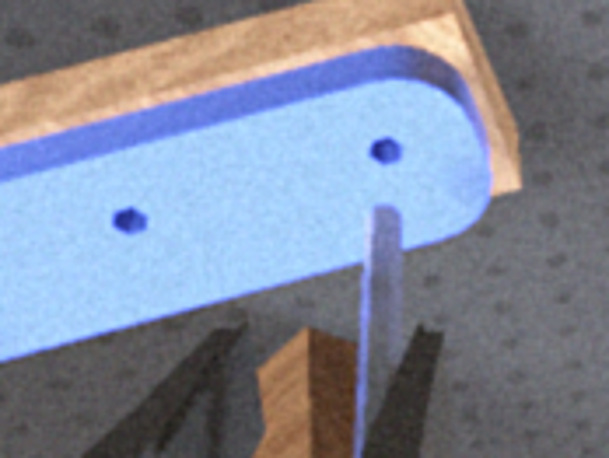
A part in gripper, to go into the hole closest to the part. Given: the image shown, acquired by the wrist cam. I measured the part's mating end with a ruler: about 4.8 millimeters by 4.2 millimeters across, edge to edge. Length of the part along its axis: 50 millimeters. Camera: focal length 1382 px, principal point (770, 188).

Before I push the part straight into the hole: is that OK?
Not yet. Turn the part 13.3° counterclockwise, as seen from its tail end. Then push it straight in.

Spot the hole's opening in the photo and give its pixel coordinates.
(386, 151)

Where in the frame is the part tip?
(384, 215)

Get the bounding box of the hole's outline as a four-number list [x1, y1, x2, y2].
[368, 137, 404, 165]

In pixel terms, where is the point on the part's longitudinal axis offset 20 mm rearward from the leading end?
(381, 316)

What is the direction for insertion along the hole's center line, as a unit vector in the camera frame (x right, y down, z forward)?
[-0.20, -0.60, 0.78]

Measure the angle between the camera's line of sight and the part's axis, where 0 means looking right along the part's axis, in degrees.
37.9

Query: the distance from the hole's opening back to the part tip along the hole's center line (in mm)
14.6

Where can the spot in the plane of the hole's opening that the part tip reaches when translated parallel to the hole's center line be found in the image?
(386, 152)

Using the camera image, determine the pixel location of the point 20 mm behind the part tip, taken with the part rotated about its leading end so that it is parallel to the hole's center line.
(381, 316)
